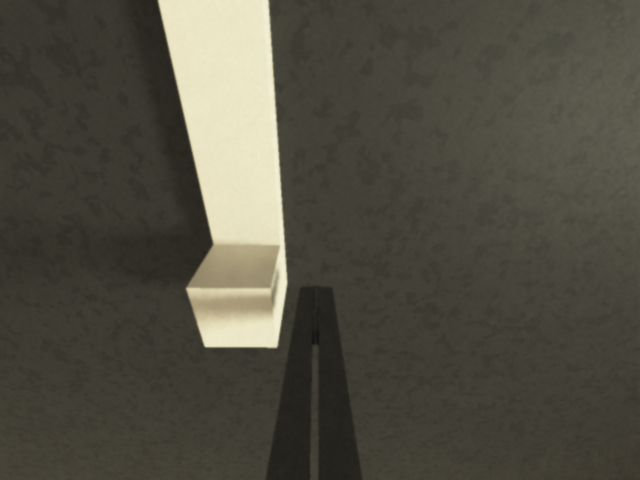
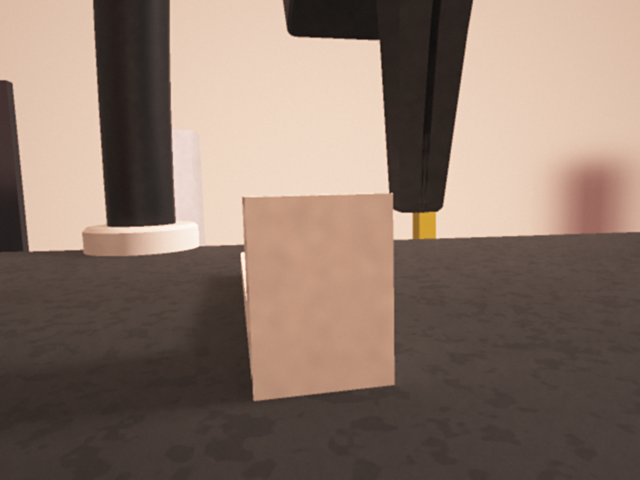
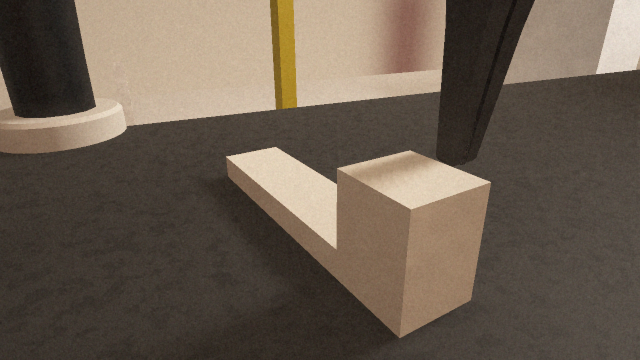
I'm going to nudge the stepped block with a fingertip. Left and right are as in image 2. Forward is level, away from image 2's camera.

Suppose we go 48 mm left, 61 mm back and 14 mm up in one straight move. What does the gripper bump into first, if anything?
The stepped block
